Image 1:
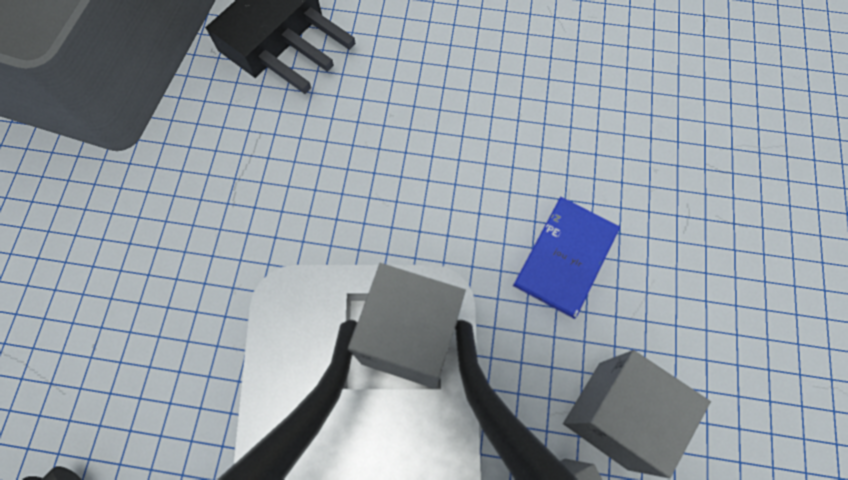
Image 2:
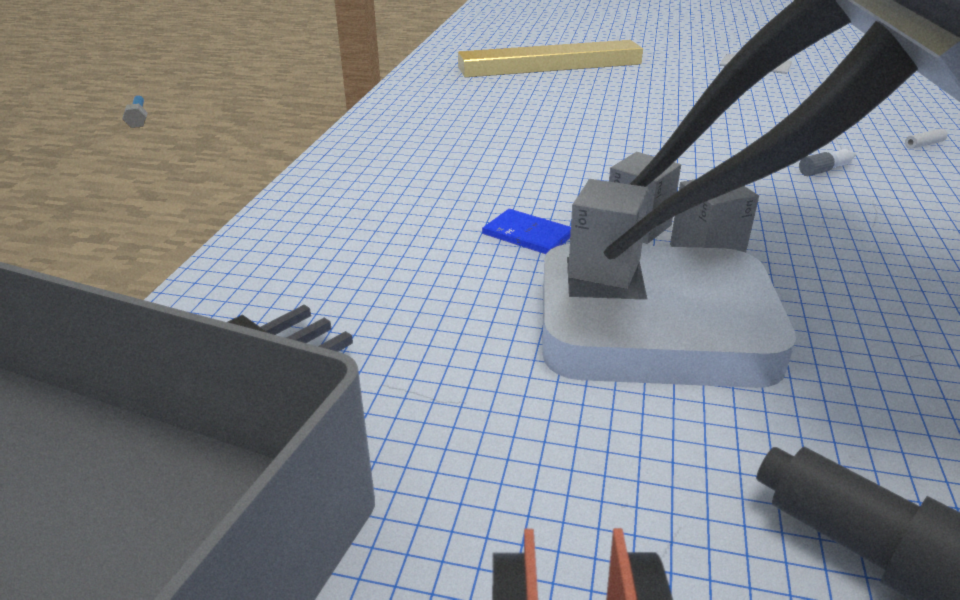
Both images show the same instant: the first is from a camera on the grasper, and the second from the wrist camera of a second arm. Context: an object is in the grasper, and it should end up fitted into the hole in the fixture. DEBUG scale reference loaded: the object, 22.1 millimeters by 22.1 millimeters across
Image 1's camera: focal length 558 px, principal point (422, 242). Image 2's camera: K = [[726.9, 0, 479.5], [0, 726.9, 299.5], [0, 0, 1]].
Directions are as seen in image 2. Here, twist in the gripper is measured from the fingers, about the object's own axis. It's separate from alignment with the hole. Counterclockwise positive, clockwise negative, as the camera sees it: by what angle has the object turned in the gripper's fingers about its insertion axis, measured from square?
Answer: -18.0°
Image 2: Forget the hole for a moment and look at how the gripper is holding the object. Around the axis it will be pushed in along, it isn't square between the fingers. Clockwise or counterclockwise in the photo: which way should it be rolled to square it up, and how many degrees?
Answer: counterclockwise, 18.0 degrees
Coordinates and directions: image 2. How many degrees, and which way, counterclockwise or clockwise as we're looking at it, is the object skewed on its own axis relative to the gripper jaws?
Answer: 18.0 degrees clockwise
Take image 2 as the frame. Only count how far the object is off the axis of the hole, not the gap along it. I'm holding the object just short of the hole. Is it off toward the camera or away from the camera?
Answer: It's off away from the camera.
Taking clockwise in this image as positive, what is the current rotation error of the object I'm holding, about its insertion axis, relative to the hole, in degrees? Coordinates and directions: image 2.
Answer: +18.0°
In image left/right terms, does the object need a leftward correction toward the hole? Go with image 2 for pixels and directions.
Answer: No
